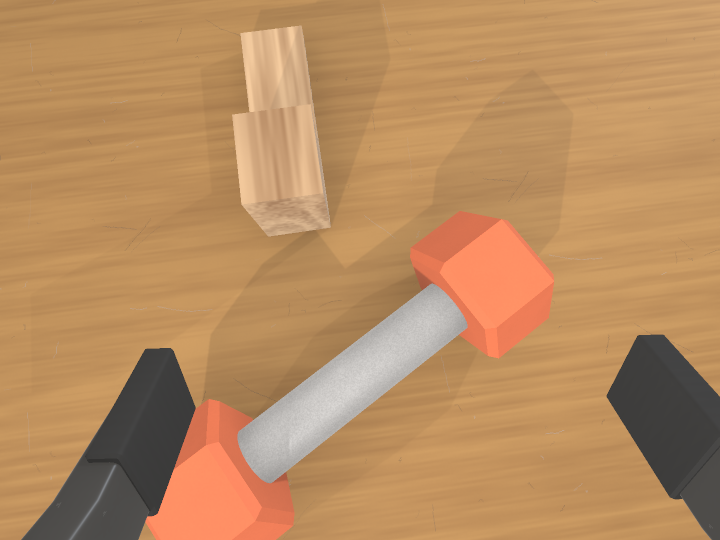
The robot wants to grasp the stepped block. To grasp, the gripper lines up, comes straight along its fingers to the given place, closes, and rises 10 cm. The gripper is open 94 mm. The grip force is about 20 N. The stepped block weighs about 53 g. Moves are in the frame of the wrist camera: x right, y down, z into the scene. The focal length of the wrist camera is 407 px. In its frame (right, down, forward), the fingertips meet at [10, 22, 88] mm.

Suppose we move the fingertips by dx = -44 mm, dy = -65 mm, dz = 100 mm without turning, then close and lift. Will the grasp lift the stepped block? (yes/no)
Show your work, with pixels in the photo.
Open fingertips: [182, 180] and [386, 175]
Their height above the table: 23 mm
Way in: clear.
The fingers overlap it by 33 mm from their tips.
Width at the pads: 34 mm
Once gripped, the pads press on it head-on.
Weight: about 53 g
Center of mass: [285, 149]
The pads can hold that.
Answer: yes
